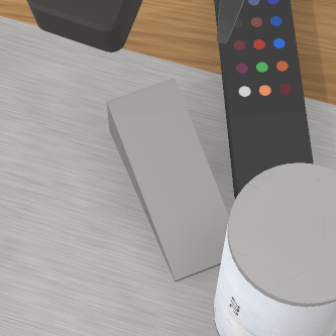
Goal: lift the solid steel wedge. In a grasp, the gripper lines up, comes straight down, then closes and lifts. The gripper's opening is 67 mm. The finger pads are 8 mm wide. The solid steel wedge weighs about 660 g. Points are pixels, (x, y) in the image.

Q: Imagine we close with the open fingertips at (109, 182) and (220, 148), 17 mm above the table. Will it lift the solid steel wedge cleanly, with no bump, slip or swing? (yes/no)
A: yes
